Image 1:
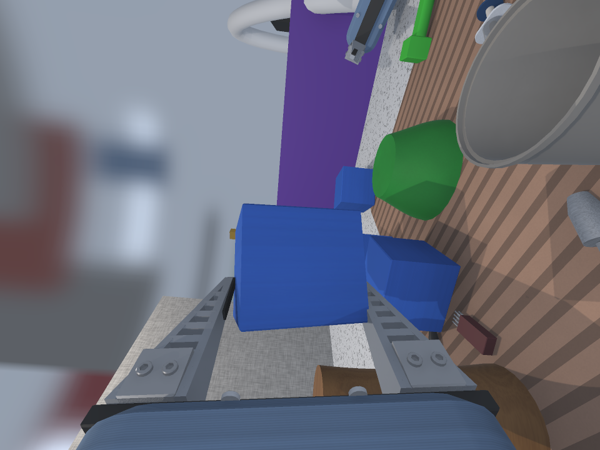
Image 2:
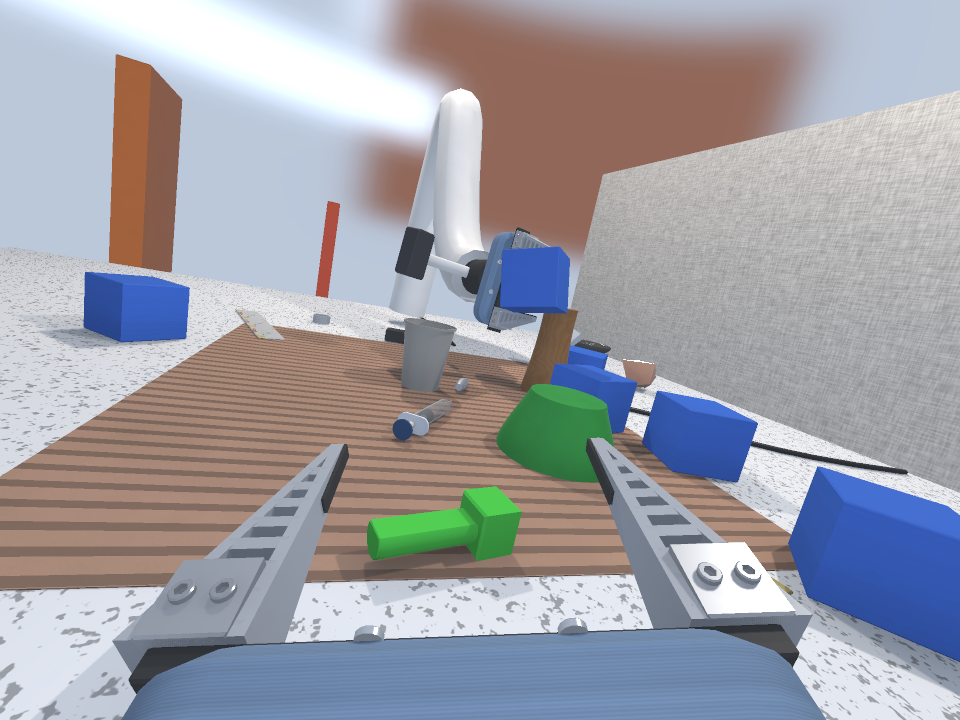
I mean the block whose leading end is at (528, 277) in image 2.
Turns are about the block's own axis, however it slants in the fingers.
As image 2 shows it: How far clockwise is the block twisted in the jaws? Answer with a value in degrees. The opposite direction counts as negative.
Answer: -15
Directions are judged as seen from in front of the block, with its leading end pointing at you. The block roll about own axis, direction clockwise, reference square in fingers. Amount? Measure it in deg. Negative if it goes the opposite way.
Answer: -15
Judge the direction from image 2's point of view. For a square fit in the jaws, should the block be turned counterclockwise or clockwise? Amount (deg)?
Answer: 15 degrees clockwise
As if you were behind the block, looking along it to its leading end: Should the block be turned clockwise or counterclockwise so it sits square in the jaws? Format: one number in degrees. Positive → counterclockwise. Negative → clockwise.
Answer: 15
